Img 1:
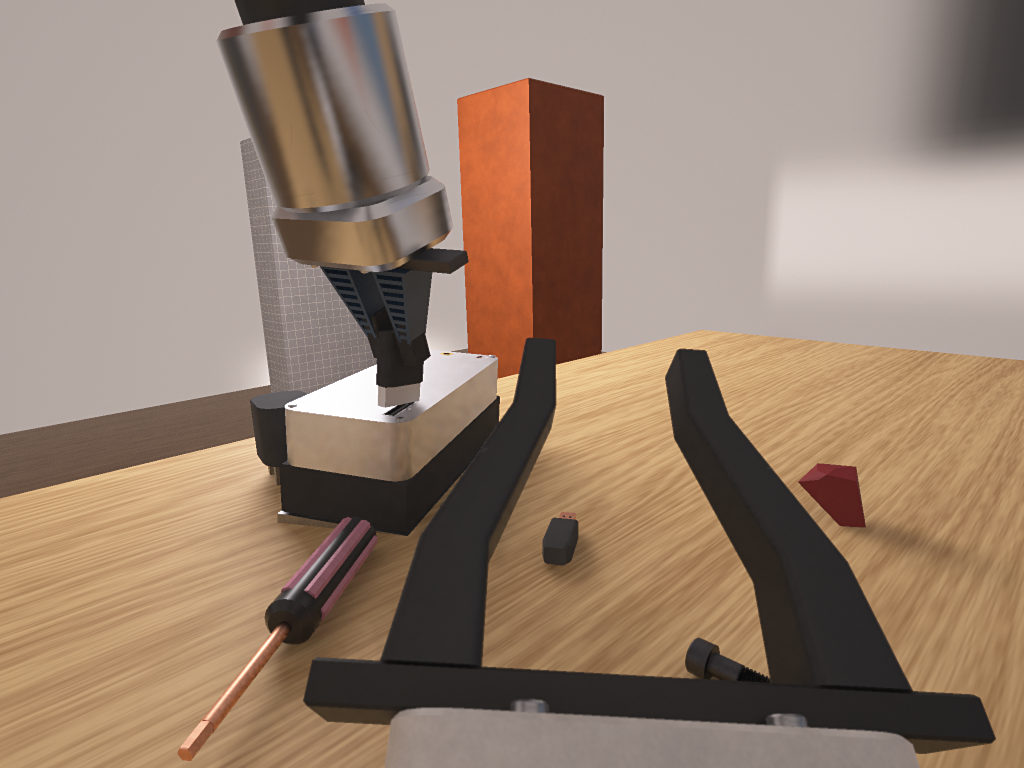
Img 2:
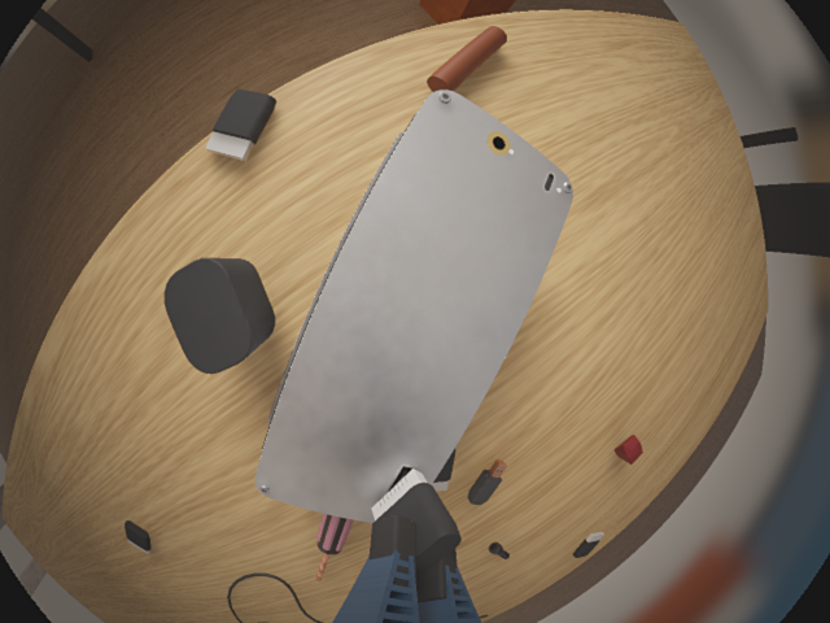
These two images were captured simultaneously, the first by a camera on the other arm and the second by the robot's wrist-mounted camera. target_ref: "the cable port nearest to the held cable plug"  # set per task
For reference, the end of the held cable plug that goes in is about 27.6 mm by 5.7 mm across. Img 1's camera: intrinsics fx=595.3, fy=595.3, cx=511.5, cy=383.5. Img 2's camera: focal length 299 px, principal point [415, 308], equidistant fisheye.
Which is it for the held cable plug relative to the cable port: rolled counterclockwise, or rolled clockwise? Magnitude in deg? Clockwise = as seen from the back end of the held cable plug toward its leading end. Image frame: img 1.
clockwise, 19°

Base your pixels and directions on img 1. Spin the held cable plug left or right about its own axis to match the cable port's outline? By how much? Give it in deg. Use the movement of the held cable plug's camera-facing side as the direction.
right, 19°

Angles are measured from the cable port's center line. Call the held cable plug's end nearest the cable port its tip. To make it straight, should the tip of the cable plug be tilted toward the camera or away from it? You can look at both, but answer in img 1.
The tip should be tilted 4° away from the camera.

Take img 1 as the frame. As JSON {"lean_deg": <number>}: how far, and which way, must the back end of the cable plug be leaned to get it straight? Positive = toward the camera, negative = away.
{"lean_deg": 4}
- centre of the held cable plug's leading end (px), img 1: [399, 403]
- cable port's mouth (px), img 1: [399, 408]
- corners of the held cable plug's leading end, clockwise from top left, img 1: [377, 406], [412, 399], [419, 401], [384, 407]
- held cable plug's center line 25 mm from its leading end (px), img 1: [401, 359]
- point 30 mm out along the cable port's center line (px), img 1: [399, 355]
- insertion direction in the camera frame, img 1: [-0.05, 0.97, 0.25]
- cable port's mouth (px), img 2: [396, 489]
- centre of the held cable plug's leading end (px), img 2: [396, 491]
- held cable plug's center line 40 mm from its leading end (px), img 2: [426, 559]
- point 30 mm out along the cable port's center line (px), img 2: [413, 540]
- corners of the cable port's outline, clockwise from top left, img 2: [403, 465], [416, 468], [389, 510], [377, 508]
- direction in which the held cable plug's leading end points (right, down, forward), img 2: [-0.30, -0.11, 0.95]
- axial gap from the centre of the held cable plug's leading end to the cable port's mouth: 2.3 mm
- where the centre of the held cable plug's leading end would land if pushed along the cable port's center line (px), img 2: [395, 488]
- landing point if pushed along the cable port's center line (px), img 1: [399, 407]
